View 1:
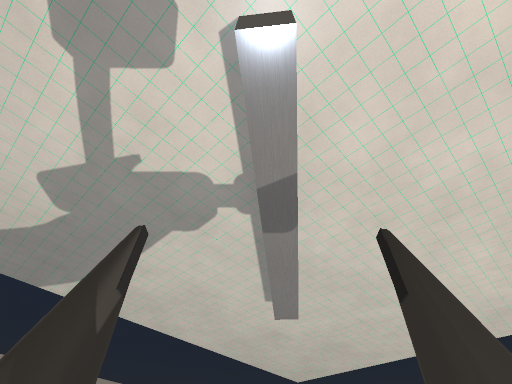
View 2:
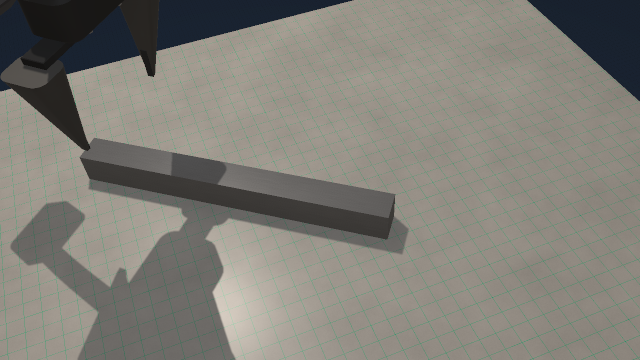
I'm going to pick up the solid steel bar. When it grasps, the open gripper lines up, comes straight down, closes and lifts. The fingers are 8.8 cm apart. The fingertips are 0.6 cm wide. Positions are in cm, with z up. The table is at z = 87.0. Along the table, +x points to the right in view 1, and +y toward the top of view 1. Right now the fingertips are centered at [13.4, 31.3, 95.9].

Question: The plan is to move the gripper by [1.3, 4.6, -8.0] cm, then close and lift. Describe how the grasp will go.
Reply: It swings in the fingers, since they grip too far from its center of mass.

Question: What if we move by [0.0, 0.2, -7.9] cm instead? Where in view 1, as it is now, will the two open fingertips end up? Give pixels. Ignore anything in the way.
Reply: [188, 124] and [337, 125]
